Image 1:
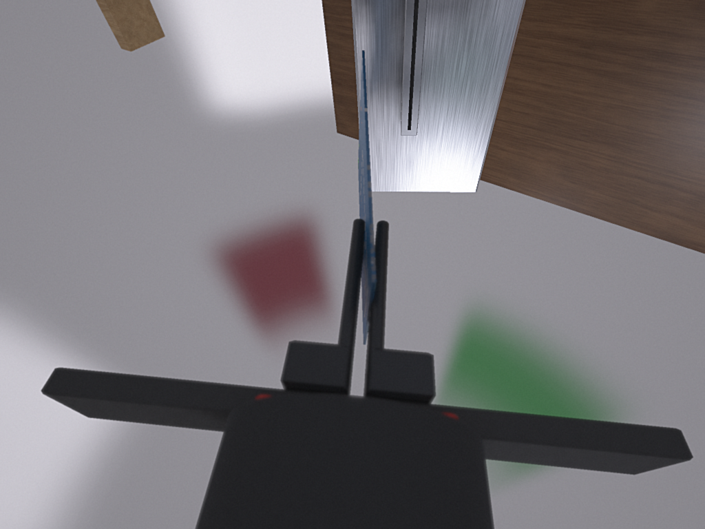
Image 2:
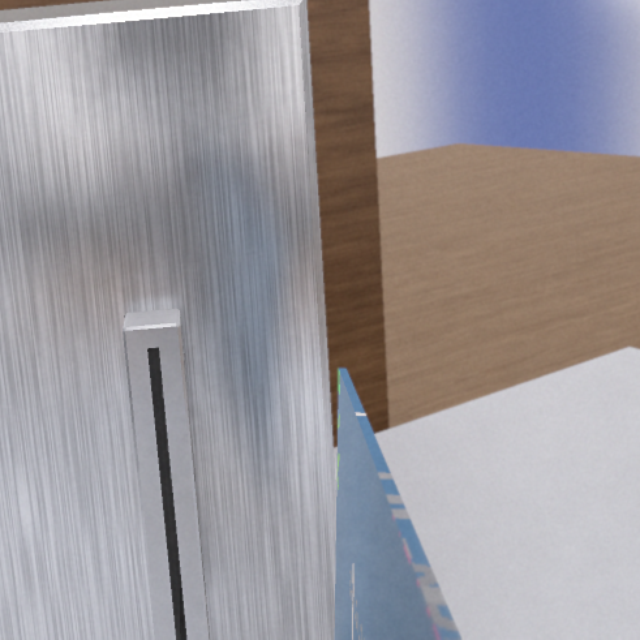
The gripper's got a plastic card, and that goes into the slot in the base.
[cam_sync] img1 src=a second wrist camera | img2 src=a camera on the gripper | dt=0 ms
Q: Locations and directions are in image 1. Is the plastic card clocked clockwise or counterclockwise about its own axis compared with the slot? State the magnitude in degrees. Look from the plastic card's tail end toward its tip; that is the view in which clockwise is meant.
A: 5° clockwise
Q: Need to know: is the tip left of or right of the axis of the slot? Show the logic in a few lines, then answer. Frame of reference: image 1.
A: Tip at (360, 116), slot at (412, 72)
Gap along the axis ≈ 28.0 mm
Pushed straight in, it lands at (365, 83)
Its miss has a component of 46.3 px left
Scale that way ≈ 2.26 px/mm
Offset = 46.3 / 2.26 = 20.5 mm
=> Left
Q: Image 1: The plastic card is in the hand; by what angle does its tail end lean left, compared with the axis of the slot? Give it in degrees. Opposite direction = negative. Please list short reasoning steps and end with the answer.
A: Tip at (360, 116)
50 mm back along its center line: (364, 219)
If it were straight, that would be at (348, 199)
The difference has a component of 15.3 px right
At about 3.04 px/mm, that's 15.3 / 3.04 = 5.0 mm
Its tail end leans asin(5.0 / 50) = 6° that way, so its tip points left
=> -6
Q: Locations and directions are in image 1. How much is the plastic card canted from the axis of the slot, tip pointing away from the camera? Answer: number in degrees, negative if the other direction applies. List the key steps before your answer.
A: If it were straight, the plastic card would be seen about 30° from end-on
It's seen about 40° from end-on
Its tail end leans 40 - 30 = 10° away from the camera, so its tip points toward the camera
=> -10
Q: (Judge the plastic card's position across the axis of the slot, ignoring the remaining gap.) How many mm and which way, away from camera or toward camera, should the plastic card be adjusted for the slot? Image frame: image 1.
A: 5.0 mm toward the camera.
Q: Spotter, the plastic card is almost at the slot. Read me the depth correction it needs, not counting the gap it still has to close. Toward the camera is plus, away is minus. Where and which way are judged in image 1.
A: +5.0 mm
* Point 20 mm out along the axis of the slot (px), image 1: (413, 95)
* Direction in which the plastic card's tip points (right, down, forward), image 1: [-0.02, -0.89, 0.46]
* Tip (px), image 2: (338, 592)
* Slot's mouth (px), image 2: (170, 524)
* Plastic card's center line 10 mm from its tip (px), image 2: (343, 624)
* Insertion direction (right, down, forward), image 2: [0.00, -0.21, 0.98]
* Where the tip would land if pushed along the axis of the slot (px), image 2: (308, 488)
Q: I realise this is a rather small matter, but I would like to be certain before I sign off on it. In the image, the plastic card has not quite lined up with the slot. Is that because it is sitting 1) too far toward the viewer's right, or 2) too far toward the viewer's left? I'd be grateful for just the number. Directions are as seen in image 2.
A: 1
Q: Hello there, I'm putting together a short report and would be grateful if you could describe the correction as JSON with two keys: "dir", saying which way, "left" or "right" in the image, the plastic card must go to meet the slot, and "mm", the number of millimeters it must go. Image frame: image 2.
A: {"dir": "left", "mm": 20.9}
